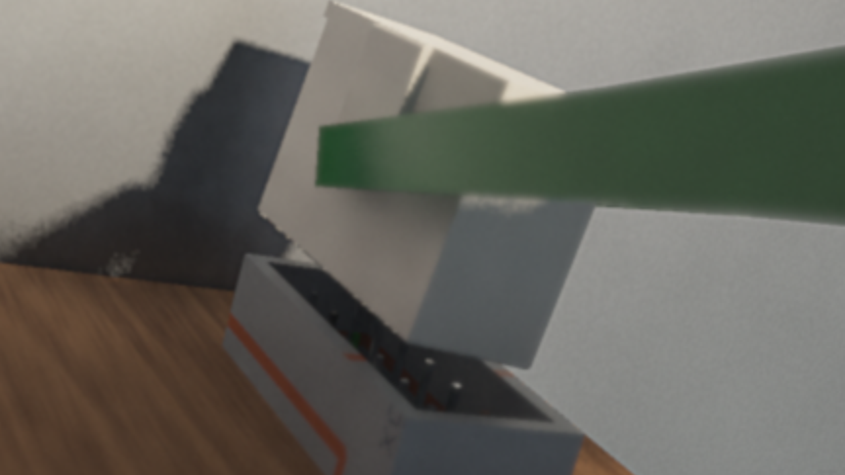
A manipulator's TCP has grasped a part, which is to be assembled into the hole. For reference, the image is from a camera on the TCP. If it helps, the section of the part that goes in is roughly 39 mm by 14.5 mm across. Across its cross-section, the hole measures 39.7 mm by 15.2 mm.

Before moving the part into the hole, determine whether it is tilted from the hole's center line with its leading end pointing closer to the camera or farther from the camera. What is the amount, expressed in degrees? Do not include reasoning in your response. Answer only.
closer, 3.0°
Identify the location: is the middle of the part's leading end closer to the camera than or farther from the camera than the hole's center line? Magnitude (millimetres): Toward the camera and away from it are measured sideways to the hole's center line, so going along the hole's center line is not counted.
farther, 4.7 mm
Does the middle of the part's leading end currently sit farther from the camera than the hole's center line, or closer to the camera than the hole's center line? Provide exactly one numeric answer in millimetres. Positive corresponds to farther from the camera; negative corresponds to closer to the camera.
4.7
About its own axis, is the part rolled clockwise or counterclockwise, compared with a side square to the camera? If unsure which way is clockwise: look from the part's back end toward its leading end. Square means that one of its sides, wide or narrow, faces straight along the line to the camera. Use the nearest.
counterclockwise
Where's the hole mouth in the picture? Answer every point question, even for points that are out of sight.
(396, 334)
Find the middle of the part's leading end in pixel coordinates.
(380, 284)
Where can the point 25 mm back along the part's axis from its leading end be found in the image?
(463, 66)
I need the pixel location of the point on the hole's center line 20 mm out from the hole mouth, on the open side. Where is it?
(447, 152)
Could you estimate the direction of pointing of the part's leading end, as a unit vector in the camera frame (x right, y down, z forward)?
[-0.34, 0.93, 0.15]
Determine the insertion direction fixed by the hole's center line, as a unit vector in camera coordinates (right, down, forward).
[-0.24, 0.95, 0.19]
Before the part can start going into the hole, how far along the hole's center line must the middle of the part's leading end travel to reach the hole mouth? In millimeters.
3.5 mm
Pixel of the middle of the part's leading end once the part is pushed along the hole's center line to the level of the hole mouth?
(372, 314)
